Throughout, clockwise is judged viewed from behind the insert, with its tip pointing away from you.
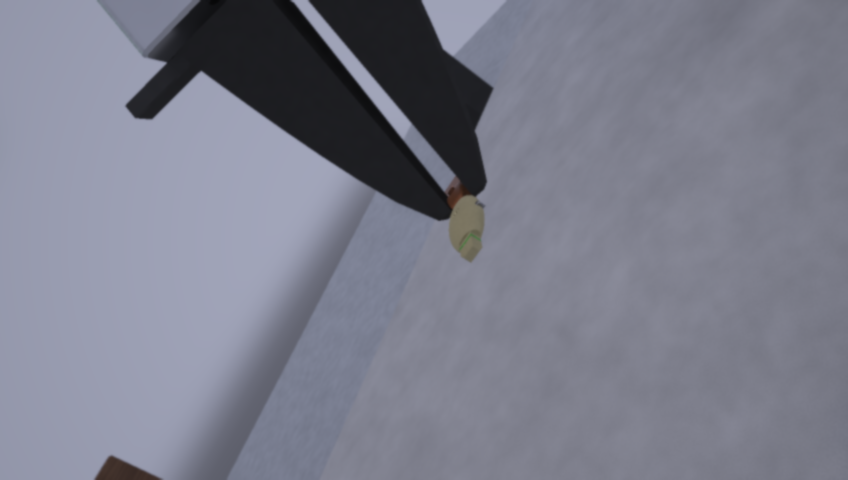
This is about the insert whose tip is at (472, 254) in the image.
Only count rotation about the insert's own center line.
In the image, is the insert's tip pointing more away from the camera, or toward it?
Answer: Toward
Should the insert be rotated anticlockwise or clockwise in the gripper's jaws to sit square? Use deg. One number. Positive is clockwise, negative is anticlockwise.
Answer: -16
